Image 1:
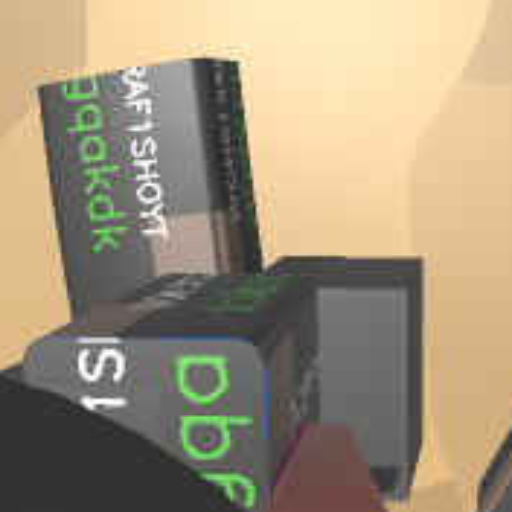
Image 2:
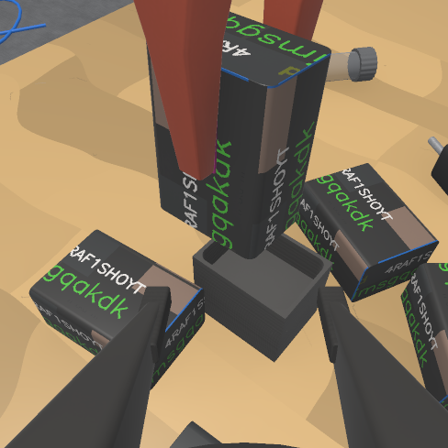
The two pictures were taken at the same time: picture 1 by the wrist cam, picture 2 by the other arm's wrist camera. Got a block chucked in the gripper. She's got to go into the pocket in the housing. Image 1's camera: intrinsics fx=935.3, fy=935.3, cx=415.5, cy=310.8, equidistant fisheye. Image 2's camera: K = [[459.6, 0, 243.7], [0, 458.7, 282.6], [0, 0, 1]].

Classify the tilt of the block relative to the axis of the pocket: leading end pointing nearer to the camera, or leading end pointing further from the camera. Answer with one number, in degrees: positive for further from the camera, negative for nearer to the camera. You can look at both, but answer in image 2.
-6
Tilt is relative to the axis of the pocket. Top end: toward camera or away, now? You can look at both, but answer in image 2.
away
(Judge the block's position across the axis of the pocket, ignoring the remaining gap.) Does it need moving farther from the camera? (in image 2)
Yes.
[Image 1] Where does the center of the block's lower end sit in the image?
(236, 389)
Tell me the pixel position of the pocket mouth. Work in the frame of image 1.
(324, 397)
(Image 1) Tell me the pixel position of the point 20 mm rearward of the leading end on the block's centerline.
(211, 423)
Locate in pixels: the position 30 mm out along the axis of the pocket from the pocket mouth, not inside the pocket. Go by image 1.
(291, 452)
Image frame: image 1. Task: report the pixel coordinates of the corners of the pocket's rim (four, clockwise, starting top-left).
(248, 295), (398, 298), (399, 494), (258, 487)
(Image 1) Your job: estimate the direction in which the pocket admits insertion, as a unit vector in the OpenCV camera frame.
[0.10, -0.22, 0.97]
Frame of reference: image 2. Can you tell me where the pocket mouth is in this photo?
(263, 259)
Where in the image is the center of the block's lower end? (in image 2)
(229, 211)
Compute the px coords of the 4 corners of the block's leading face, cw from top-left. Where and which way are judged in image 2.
(156, 206), (211, 169), (301, 216), (250, 262)
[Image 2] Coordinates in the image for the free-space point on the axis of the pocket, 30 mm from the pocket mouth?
(270, 204)
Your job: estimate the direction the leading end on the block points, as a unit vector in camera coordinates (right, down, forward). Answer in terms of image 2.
[-0.07, 0.65, 0.75]
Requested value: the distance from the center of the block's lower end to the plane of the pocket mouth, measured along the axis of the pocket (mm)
27.6
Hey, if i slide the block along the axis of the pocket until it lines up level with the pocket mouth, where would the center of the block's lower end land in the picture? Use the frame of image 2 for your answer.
(227, 261)
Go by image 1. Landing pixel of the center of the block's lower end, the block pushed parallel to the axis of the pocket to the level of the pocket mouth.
(275, 347)
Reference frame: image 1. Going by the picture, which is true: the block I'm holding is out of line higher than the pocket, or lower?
higher
